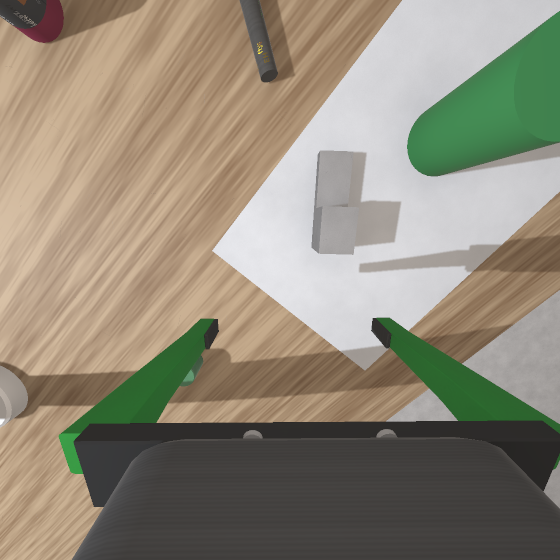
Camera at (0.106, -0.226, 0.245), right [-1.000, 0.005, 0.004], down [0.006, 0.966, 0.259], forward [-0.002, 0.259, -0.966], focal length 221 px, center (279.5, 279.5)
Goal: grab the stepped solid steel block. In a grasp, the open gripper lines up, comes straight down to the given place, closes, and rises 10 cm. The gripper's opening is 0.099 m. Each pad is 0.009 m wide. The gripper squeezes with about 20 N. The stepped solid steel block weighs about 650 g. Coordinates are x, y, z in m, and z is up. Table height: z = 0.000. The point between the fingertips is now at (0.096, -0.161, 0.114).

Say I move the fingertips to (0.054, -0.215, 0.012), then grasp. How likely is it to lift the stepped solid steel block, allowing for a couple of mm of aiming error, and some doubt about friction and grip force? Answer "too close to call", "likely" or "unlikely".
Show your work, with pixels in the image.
Open fingertips: (281, 231) and (377, 231)
Their height above the table: 0.012 m
Way in: clear.
The fingers overlap it by 0.036 m from their tips.
Width at the pads: 0.031 m
Once gripped, the pads press on it head-on.
Weight: about 650 g
Center of mass: (332, 216), 0.015 m horizontally from the middle of where it's gripped
The pads can hold that.
Answer: likely

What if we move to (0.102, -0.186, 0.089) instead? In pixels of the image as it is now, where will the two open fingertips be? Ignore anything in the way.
(216, 278) and (353, 277)

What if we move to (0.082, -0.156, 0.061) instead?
(250, 302) and (362, 301)
